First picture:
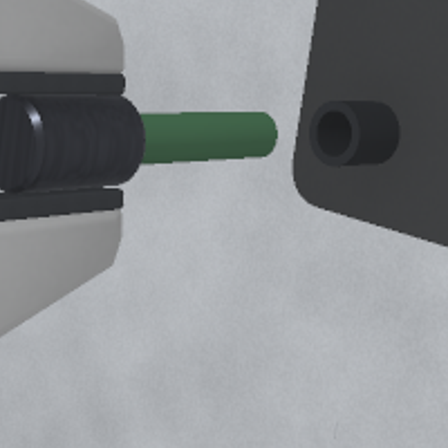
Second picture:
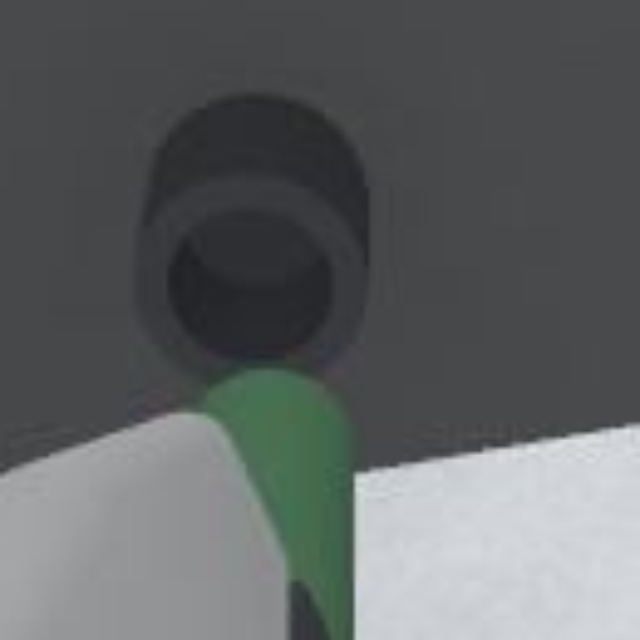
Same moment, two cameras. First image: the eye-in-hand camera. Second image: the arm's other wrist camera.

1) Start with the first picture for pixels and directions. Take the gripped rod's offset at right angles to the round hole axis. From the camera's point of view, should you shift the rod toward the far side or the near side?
The far side
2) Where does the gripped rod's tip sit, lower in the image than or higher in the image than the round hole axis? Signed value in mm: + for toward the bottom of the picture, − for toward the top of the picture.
0.0
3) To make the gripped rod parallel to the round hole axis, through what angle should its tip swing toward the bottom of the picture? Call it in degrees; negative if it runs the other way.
+1
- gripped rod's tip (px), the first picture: x=260, y=134
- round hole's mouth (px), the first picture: x=334, y=133
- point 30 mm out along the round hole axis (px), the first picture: x=130, y=137
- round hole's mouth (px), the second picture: x=250, y=286
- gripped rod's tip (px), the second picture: x=270, y=445
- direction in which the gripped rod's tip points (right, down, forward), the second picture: [-0.02, -0.60, 0.80]
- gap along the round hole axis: 13.6 mm
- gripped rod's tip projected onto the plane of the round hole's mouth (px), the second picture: x=282, y=272
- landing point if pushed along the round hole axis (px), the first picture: x=341, y=133
